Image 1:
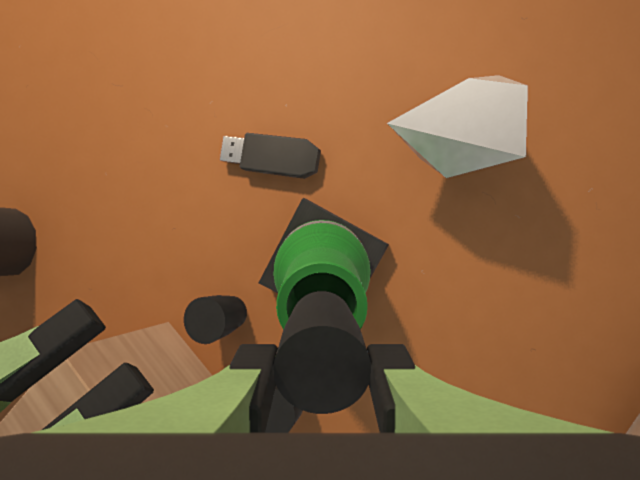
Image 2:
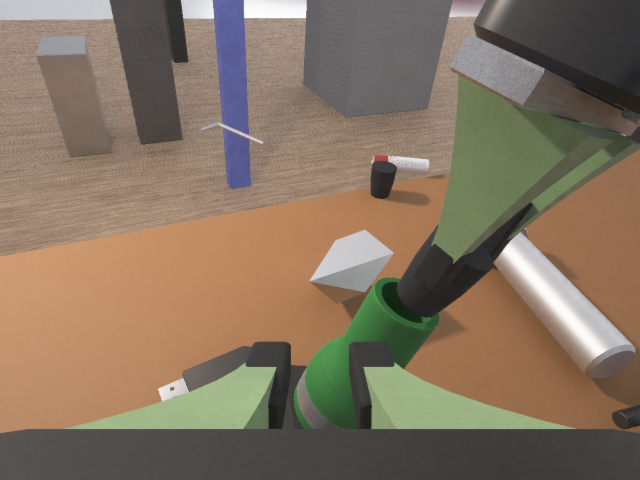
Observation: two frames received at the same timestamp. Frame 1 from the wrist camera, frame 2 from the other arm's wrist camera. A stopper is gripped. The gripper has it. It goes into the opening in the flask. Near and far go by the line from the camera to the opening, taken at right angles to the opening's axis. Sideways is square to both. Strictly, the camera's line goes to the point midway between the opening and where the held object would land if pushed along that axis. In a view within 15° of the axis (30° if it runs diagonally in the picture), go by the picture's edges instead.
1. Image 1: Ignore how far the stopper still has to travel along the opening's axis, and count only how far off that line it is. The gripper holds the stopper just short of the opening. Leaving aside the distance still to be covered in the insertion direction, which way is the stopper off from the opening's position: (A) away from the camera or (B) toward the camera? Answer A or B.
A
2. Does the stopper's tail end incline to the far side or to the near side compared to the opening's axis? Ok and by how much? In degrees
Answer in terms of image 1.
6° to the far side
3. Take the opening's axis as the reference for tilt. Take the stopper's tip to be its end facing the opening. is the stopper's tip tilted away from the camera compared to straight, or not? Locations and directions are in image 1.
no
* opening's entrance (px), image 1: (321, 307)
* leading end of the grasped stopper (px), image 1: (321, 319)
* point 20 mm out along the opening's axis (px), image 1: (321, 332)
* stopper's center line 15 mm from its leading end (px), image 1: (322, 346)
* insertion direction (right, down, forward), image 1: [0.00, -0.13, 0.99]
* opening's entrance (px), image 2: (406, 301)
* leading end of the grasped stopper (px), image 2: (416, 298)
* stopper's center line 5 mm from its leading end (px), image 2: (425, 289)
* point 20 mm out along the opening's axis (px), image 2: (436, 258)
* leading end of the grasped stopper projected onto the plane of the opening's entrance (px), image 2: (411, 306)
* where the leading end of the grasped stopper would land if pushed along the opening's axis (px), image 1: (321, 314)
